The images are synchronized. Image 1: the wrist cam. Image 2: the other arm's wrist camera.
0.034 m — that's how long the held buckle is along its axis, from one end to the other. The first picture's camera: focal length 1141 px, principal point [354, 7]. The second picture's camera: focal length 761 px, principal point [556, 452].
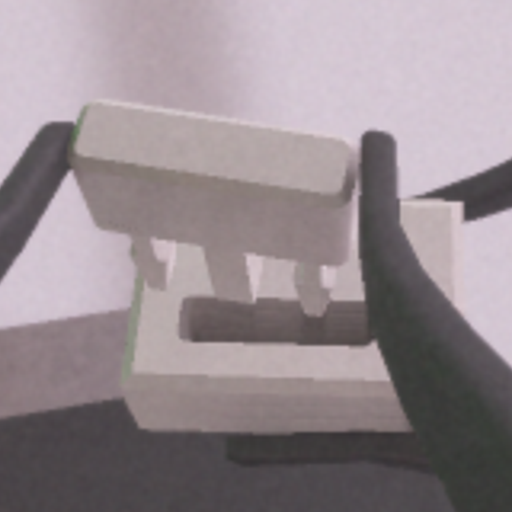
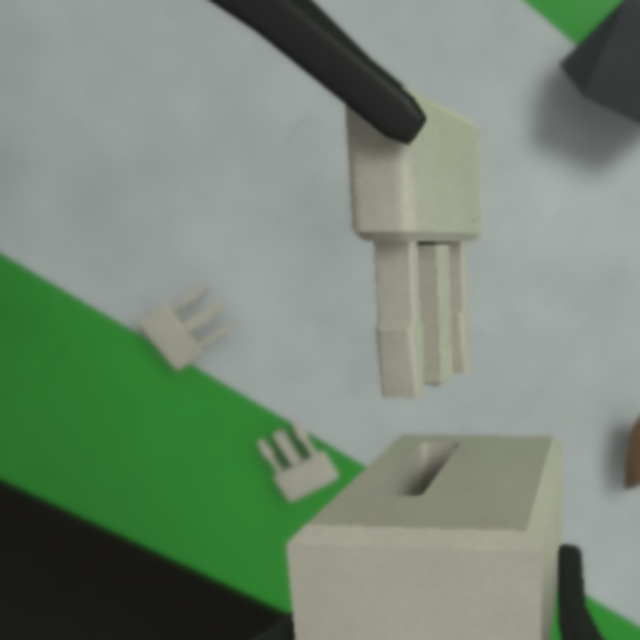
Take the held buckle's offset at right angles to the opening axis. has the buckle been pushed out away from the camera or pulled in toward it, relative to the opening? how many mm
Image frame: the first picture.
pushed out away from the camera, 1.6 mm
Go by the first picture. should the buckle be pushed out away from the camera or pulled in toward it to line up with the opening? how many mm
pulled in toward the camera, 1.6 mm
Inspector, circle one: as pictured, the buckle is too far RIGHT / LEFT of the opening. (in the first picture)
Left
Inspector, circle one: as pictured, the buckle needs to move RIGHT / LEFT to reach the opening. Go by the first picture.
Right
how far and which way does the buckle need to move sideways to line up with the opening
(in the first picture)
3.7 mm right
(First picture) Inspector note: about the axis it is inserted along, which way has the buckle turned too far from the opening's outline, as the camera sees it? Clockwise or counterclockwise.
clockwise
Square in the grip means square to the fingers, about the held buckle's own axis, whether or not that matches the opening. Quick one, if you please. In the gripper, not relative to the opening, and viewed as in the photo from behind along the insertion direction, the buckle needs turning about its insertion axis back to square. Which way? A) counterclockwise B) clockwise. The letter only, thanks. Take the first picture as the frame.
A
